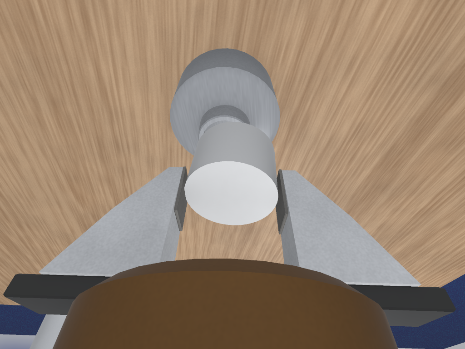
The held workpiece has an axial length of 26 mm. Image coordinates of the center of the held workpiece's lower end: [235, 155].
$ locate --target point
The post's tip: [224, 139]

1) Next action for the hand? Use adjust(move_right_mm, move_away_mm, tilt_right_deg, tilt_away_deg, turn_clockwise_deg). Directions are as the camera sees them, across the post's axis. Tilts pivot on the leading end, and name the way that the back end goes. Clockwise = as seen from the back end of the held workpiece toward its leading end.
adjust(-5.3, 11.6, 5, 0, 0)
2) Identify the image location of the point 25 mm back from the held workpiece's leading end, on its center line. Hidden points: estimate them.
[230, 195]
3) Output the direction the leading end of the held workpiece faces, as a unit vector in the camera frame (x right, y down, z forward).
[0.08, -0.69, 0.72]
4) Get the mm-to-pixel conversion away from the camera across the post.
1.4
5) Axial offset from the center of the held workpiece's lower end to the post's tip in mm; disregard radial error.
29.4 mm
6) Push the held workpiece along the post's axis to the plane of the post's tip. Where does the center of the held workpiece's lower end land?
[234, 122]
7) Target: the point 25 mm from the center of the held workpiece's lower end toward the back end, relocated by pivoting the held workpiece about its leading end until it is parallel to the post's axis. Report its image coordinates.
[236, 195]
